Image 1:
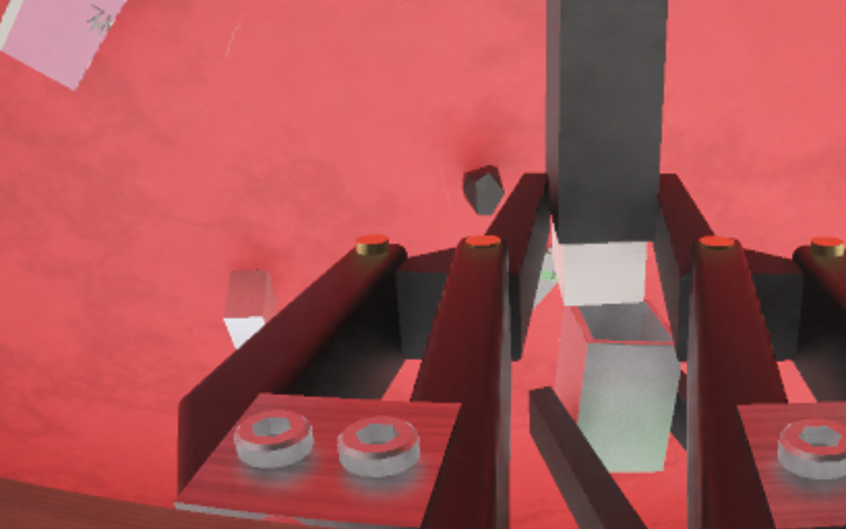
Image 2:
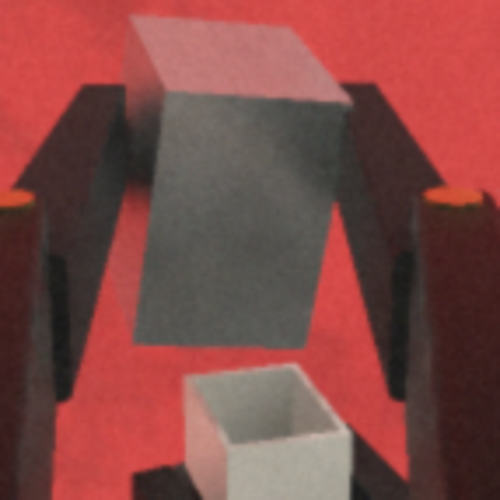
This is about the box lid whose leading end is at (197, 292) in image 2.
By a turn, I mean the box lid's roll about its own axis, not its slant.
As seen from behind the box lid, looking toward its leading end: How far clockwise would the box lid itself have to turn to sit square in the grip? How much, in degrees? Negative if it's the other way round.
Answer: 12.3
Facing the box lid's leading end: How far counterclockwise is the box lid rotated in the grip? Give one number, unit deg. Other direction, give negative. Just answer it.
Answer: -12.3
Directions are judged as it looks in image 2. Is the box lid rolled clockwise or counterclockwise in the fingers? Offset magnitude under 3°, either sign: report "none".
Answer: Counterclockwise
